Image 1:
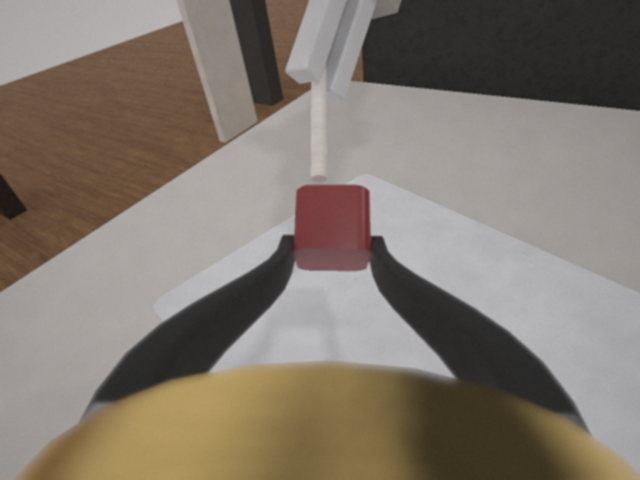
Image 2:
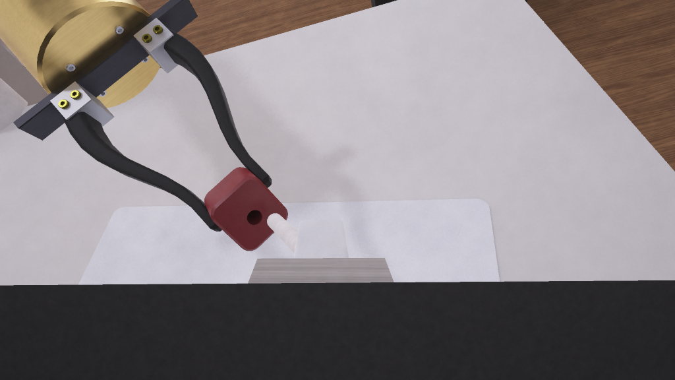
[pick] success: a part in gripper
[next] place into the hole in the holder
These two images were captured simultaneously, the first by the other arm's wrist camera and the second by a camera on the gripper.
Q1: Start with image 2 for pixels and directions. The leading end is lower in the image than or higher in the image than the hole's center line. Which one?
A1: Higher

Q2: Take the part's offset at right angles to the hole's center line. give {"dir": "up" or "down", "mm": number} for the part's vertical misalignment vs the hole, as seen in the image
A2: {"dir": "up", "mm": 1}

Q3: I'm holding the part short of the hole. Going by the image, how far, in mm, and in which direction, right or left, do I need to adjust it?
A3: 6 mm, left

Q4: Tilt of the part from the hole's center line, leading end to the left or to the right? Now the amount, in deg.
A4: 0°

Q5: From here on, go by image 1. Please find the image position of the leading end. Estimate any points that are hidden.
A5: [318, 179]

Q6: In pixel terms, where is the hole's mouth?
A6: [331, 202]

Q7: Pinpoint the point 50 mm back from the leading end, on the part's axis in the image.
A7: [318, 86]

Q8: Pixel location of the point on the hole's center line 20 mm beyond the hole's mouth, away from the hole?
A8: [332, 161]

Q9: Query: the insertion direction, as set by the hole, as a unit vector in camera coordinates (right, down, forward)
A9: [-0.02, 0.94, -0.33]

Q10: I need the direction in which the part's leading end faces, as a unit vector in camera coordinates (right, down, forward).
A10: [0.00, 0.95, -0.32]

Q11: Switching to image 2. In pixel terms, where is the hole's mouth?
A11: [254, 217]

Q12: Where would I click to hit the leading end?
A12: [274, 220]

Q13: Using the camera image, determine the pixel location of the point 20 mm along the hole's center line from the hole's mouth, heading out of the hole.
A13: [265, 230]

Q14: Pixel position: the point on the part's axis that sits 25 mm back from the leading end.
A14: [291, 237]

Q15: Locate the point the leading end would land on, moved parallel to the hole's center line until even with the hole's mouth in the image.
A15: [267, 213]

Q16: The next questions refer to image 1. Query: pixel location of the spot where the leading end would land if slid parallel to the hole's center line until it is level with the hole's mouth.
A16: [318, 205]

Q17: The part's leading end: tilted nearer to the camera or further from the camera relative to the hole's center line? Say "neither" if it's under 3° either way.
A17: neither

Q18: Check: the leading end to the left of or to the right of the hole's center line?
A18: Left

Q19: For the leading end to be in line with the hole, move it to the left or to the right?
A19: Right
